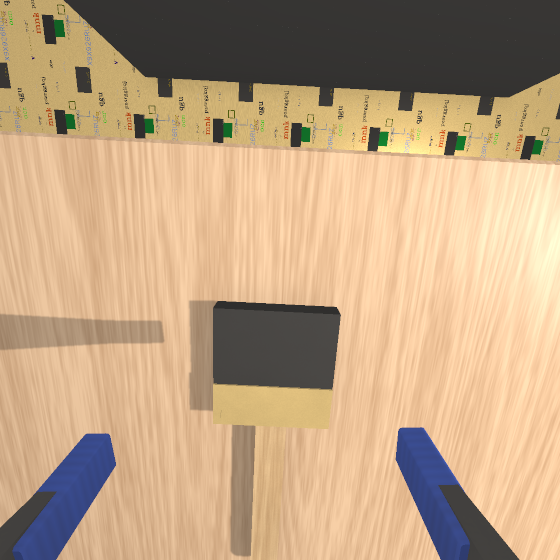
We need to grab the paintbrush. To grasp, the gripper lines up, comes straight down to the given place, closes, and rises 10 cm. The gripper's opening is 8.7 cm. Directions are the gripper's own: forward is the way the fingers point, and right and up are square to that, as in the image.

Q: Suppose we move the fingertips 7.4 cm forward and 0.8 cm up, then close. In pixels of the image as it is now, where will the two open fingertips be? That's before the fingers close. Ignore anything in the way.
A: (187, 327) and (345, 324)

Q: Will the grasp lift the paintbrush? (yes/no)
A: yes

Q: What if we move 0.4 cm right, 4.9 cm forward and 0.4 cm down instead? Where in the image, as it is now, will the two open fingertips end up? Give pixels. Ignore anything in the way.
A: (180, 372) and (363, 368)

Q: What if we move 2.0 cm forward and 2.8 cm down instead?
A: (153, 465) and (371, 462)

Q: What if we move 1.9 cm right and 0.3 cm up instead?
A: (175, 440) and (461, 434)

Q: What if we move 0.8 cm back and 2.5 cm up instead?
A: (81, 393) and (415, 386)

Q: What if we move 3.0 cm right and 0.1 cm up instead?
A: (210, 444) and (495, 439)

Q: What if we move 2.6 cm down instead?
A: (127, 513) and (390, 508)
